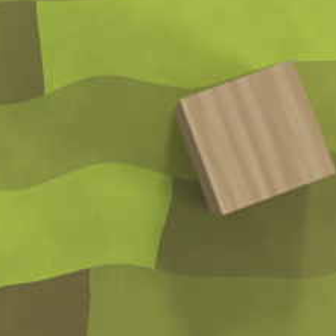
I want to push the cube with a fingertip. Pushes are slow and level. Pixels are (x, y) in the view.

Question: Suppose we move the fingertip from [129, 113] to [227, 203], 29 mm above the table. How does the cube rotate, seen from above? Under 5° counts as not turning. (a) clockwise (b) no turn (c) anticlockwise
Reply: c
